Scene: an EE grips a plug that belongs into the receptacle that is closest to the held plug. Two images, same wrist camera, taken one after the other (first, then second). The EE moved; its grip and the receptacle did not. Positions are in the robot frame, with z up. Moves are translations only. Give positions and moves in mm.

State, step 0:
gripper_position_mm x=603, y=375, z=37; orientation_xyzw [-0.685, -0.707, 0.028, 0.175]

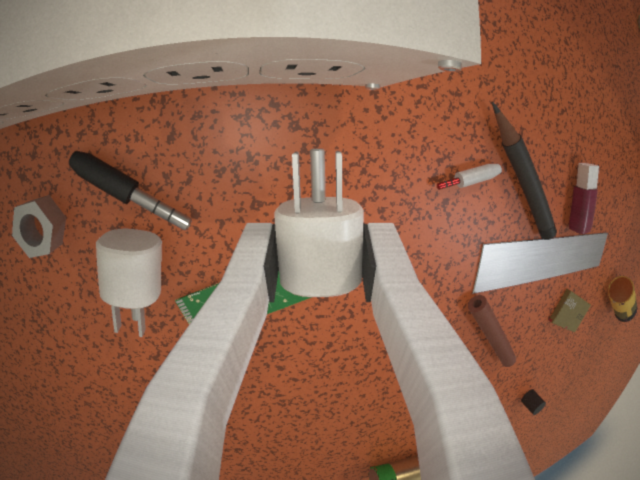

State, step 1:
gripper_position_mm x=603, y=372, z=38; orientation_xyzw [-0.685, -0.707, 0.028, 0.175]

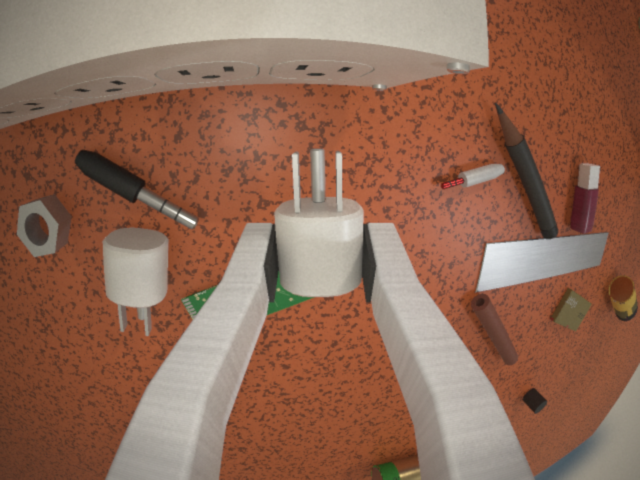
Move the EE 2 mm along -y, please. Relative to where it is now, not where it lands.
x=0, y=-2, z=0

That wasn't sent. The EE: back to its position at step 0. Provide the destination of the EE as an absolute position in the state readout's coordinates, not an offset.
x=603, y=375, z=37
